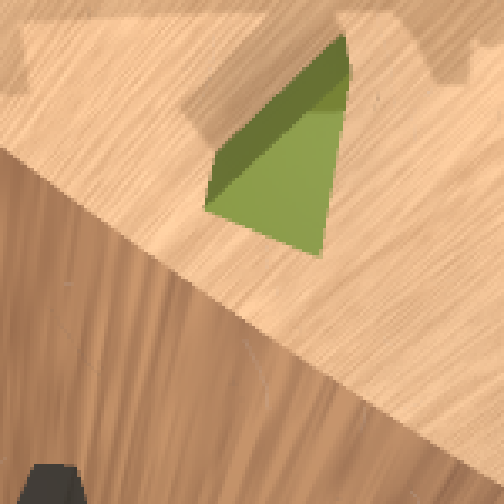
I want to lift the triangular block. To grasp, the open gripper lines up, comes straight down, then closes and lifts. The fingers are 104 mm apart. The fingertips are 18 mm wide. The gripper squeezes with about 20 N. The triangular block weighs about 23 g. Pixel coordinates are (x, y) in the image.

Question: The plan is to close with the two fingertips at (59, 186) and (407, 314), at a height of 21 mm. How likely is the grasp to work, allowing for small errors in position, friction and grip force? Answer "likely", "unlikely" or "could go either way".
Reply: unlikely
